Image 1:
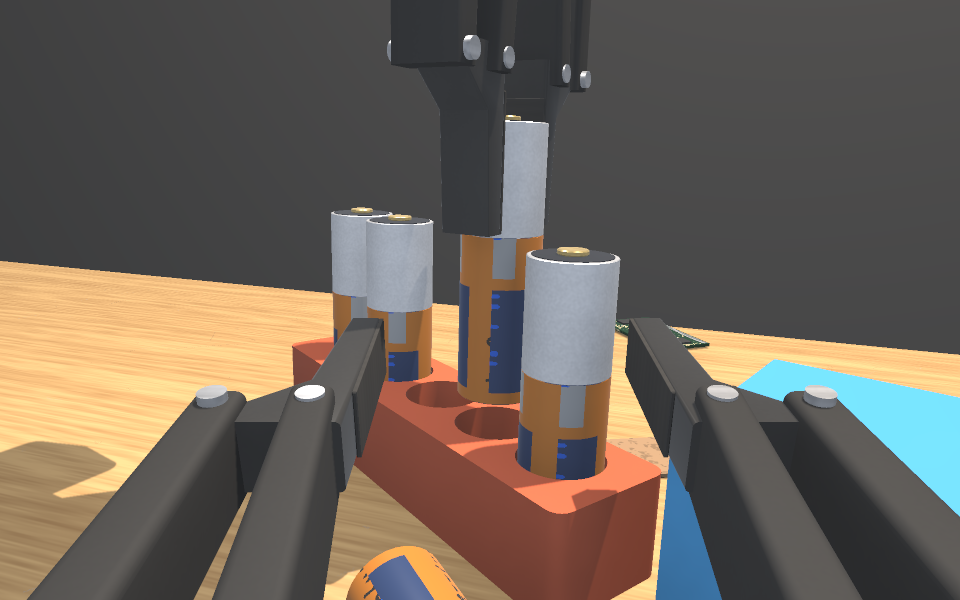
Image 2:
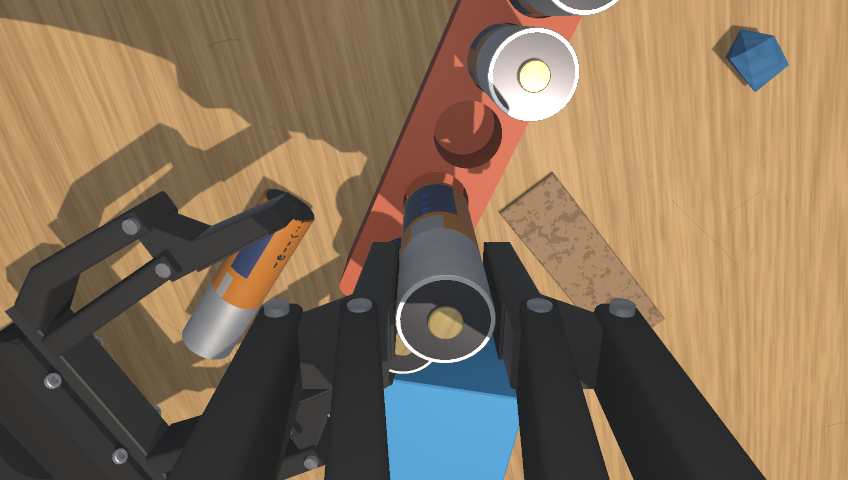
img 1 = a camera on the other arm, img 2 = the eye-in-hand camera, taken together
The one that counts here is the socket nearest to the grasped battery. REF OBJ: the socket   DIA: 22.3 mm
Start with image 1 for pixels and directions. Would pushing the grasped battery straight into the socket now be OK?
Yes. It's lined up and straight, so guide it straight in.
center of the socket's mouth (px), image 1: (495, 422)
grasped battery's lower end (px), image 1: (496, 391)
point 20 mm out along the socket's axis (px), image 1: (497, 351)
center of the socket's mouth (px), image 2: (435, 203)
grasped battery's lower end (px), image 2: (436, 212)
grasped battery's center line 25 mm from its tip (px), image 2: (438, 240)
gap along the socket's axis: 9.0 mm
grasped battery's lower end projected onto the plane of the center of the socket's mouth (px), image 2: (435, 203)
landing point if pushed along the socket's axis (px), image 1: (495, 422)
